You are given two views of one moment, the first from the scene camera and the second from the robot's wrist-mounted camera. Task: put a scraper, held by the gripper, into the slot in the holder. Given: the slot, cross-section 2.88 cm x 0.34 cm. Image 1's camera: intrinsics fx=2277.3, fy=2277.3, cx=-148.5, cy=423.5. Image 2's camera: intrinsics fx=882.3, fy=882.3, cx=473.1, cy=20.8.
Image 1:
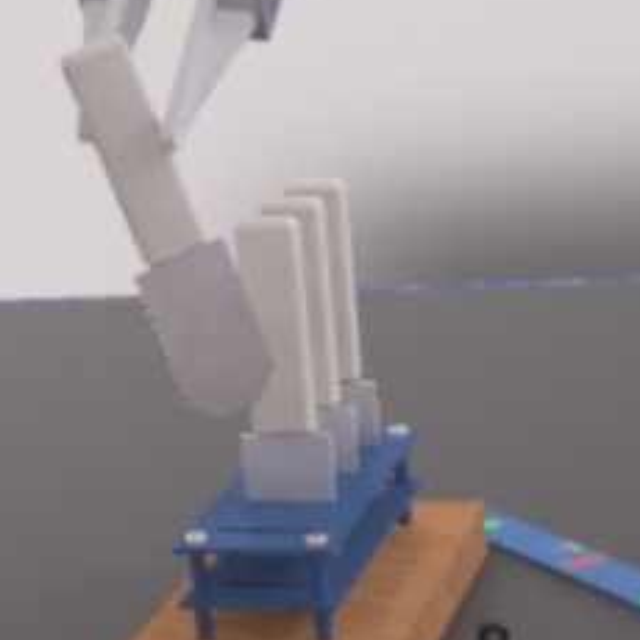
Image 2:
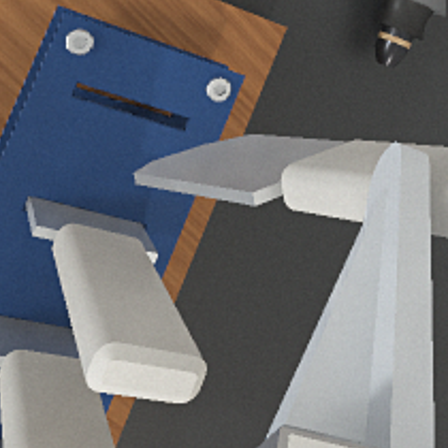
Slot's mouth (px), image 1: (266, 529)
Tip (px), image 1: (240, 407)
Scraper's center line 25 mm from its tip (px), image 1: (210, 335)
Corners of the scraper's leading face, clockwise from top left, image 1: (221, 416), (259, 398), (260, 399), (222, 417)
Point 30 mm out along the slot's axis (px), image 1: (256, 432)
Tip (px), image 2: (178, 155)
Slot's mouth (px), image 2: (133, 107)
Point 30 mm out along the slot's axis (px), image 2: (155, 133)
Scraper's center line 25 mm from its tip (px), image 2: (240, 163)
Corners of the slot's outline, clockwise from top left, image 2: (77, 83), (190, 118), (185, 131), (72, 96)
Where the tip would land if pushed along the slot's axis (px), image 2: (148, 120)
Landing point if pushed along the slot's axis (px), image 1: (252, 527)
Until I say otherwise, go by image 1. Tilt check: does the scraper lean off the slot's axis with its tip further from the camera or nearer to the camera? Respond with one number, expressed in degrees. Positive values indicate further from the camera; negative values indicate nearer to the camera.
10
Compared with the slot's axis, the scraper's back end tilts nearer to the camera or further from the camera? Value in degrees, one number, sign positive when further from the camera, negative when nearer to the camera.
-10
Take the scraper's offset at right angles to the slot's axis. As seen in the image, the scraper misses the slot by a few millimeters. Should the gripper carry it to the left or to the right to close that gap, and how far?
To the right, 3.8 mm
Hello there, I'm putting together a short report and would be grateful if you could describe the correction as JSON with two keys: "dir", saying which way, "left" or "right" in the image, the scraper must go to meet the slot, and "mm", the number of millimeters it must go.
{"dir": "right", "mm": 3.8}
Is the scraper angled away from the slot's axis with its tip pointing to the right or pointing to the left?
Right
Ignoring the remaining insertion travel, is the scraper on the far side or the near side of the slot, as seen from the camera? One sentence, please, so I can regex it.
It is on the far side.
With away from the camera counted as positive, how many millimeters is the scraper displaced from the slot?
3.2 mm
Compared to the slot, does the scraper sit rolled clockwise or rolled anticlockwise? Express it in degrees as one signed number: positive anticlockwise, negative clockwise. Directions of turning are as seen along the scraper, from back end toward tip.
31
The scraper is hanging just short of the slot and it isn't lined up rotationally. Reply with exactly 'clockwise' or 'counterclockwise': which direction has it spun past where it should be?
counterclockwise
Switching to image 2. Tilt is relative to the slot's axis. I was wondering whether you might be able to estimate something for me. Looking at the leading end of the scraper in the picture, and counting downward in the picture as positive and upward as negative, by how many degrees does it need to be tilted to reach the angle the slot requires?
-8°
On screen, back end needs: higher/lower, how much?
Lower, 8°
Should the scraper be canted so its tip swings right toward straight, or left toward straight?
Right
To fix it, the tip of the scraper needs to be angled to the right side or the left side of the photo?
It needs to be angled to the right side.
